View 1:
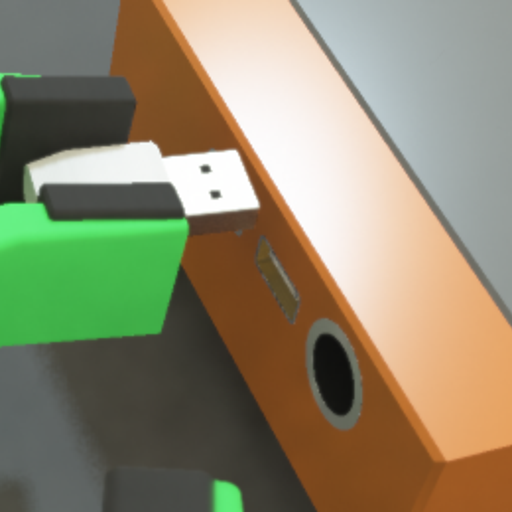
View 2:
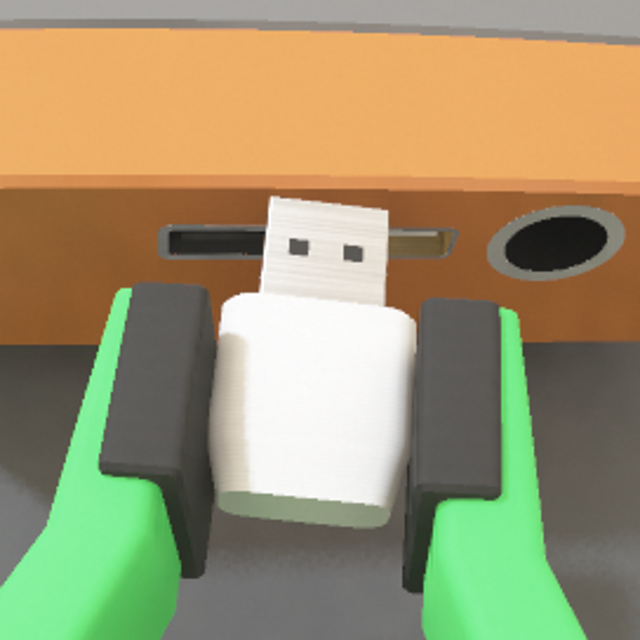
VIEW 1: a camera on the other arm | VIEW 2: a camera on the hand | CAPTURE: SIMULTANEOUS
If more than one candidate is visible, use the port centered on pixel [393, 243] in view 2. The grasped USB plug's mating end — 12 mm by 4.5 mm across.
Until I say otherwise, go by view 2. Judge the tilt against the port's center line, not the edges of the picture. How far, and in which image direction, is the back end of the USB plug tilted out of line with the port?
8° to the left
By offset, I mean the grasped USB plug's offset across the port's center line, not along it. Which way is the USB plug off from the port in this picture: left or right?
left
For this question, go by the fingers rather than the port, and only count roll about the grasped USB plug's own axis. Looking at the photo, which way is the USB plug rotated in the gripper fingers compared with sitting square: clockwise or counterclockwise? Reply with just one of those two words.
clockwise
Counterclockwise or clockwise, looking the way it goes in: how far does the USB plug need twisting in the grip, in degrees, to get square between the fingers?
counterclockwise, 7 degrees
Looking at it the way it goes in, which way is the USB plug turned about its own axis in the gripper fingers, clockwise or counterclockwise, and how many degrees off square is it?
7° clockwise
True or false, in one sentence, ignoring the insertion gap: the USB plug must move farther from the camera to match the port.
True, it must move farther from the camera.
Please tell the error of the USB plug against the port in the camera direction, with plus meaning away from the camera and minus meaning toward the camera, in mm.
-12.2 mm
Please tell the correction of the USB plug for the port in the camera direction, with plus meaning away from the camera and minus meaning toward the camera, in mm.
+12.2 mm
